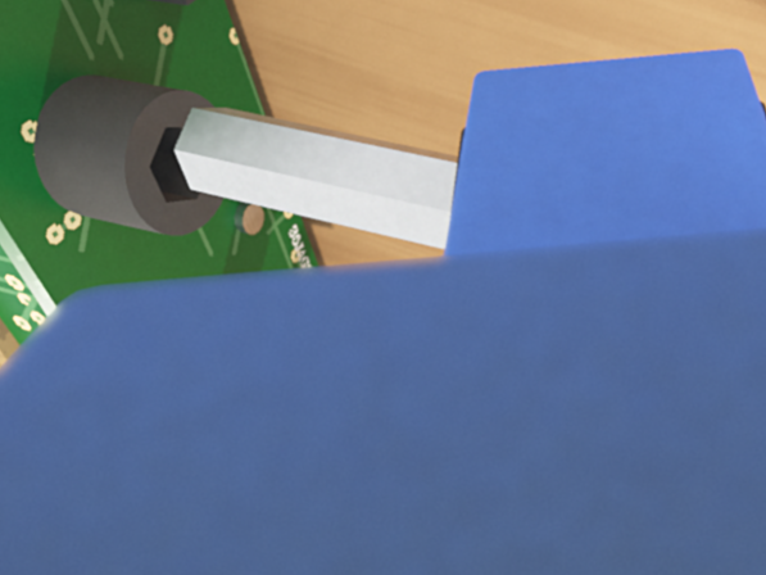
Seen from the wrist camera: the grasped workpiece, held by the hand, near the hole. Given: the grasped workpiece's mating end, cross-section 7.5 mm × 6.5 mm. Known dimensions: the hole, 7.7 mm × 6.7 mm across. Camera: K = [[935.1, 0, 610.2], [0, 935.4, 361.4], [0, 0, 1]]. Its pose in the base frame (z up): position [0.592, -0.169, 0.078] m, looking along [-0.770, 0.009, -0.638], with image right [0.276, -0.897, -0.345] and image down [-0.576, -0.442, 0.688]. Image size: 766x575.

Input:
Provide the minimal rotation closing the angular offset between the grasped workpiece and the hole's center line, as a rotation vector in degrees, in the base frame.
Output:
[0, 0, 2]

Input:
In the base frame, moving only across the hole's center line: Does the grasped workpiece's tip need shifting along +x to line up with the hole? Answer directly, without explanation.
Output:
No

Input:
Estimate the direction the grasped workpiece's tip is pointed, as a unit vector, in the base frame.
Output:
[-0.31, 0.95, 0.00]

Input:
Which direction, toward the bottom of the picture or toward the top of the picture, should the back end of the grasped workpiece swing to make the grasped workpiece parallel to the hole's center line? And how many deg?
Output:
Up, 1 degree

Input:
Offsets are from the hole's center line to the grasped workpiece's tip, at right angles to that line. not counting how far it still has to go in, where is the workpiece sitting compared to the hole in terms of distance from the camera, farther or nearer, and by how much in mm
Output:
nearer, 6.3 mm

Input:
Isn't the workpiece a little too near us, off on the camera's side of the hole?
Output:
Yes

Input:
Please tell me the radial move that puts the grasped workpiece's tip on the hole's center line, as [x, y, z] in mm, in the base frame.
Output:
[-5.2, -1.9, -3.6]

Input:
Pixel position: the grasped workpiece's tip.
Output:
[203, 146]

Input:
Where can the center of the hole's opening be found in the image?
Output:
[181, 164]

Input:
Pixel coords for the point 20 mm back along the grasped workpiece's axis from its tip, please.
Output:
[418, 194]

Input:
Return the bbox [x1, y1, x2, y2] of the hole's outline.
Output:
[151, 126, 210, 202]

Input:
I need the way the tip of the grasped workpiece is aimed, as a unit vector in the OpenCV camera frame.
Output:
[-0.94, -0.24, 0.25]

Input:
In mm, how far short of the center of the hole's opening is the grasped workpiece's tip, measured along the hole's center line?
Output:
7.5 mm

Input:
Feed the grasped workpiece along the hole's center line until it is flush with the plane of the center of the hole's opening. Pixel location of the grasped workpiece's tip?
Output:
[130, 132]
